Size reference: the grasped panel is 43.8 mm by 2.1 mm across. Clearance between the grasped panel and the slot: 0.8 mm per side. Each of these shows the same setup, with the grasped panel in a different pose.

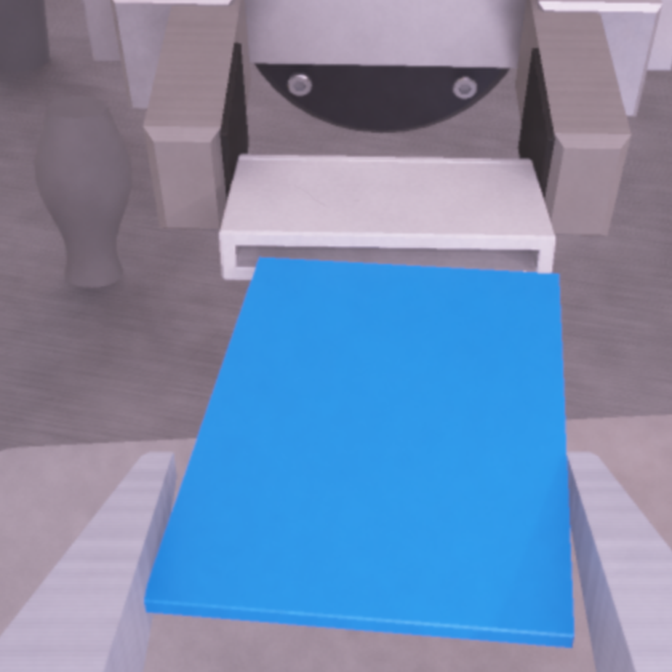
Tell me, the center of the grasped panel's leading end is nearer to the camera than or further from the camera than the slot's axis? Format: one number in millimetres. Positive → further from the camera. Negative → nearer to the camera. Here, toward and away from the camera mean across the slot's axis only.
-0.3
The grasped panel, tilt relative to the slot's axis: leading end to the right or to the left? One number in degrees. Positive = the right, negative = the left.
6
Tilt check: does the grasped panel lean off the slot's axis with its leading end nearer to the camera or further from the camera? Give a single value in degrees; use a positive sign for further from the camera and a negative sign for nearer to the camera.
-5
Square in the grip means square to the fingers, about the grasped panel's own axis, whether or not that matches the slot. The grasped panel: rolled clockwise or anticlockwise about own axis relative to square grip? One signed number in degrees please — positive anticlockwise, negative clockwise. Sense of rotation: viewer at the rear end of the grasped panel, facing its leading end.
0
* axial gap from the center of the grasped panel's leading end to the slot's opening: 4.4 mm

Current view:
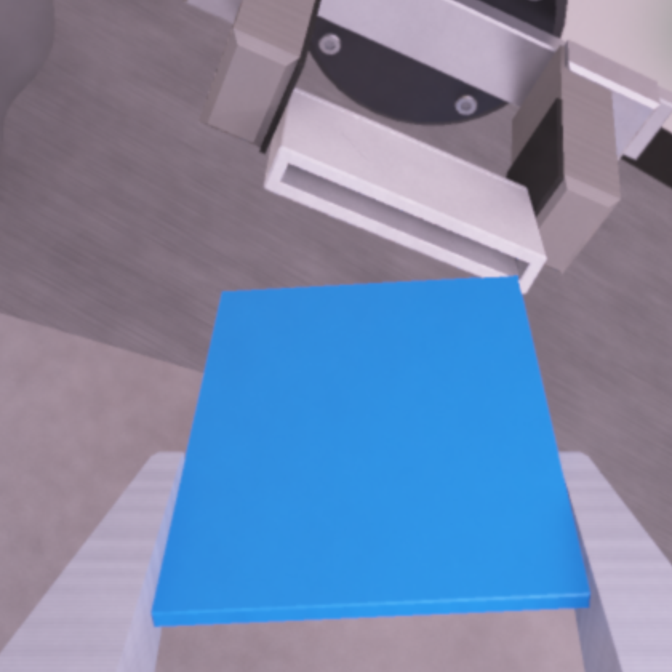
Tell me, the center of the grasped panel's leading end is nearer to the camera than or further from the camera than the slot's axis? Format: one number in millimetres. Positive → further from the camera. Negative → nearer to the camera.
-3.1
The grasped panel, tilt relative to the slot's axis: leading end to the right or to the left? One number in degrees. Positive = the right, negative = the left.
0
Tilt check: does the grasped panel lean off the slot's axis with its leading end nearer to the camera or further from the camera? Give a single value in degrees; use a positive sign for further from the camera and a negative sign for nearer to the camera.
0
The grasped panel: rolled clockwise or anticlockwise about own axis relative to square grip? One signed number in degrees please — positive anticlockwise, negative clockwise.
4
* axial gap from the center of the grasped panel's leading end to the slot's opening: 27.4 mm

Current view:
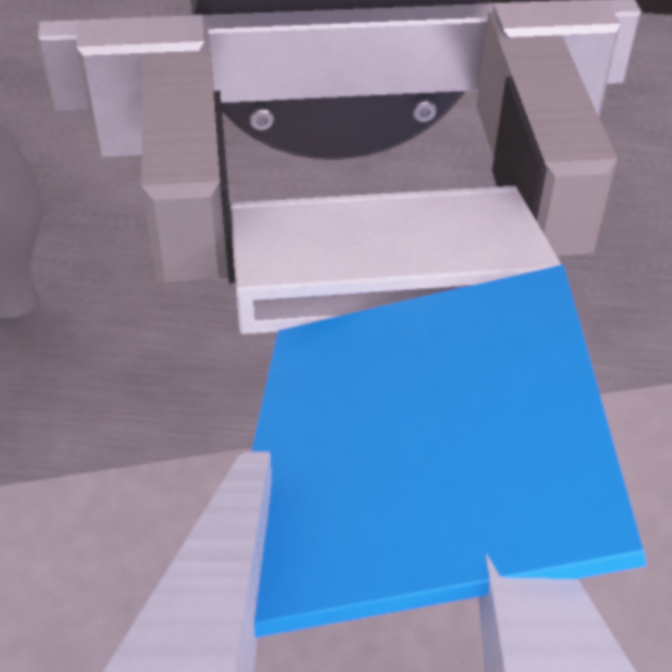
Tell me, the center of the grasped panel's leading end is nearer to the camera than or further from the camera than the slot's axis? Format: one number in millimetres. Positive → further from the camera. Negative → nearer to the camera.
-0.8
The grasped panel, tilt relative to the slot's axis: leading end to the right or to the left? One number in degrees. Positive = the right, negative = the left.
8
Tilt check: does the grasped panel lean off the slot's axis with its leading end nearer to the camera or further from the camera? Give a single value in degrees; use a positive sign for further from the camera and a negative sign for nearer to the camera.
7
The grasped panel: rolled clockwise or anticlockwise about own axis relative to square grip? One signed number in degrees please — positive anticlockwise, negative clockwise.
15
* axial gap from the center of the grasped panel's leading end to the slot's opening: 3.4 mm

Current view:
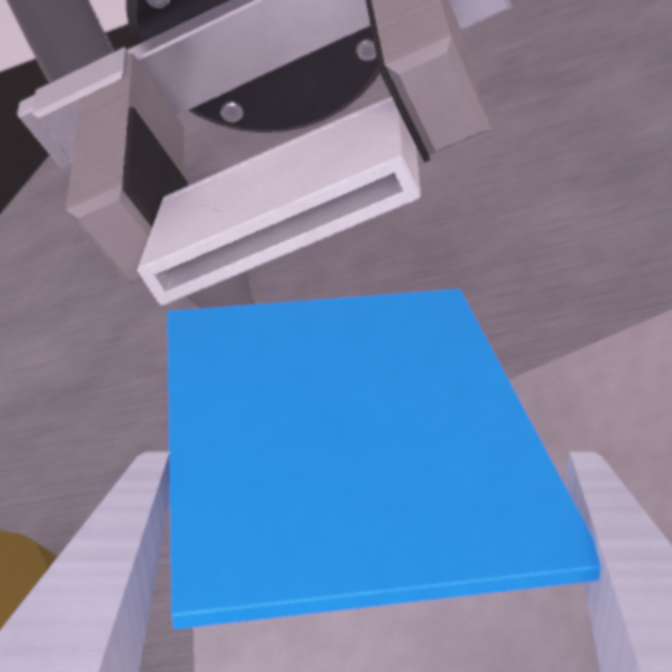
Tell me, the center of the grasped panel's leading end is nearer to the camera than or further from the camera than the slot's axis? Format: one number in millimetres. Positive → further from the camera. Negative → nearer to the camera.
-2.0
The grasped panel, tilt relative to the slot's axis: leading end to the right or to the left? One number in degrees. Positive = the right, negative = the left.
-9
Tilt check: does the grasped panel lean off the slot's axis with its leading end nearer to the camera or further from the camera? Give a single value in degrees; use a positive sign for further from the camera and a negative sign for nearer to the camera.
5
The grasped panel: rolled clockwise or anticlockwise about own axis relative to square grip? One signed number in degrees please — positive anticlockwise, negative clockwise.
0
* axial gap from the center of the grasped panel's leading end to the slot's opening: 25.2 mm
